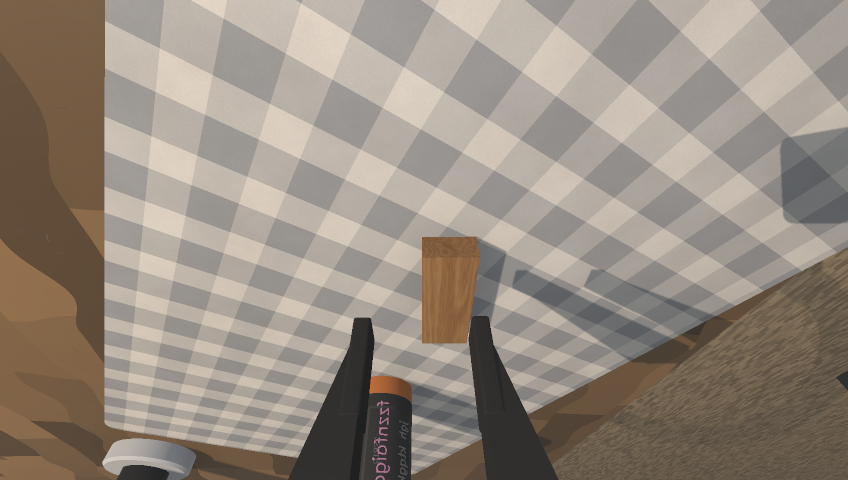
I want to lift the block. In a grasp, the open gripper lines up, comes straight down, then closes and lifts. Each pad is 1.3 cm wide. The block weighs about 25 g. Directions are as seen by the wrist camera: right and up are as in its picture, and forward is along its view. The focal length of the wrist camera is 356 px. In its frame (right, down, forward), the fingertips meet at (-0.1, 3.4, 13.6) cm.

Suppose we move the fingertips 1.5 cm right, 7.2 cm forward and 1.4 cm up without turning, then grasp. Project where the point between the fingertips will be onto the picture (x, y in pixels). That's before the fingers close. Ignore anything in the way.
(448, 273)

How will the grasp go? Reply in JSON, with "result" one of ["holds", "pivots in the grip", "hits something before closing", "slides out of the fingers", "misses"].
{"result": "holds"}

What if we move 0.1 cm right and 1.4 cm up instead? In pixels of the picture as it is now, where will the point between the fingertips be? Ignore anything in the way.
(424, 292)

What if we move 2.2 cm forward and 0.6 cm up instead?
(421, 303)
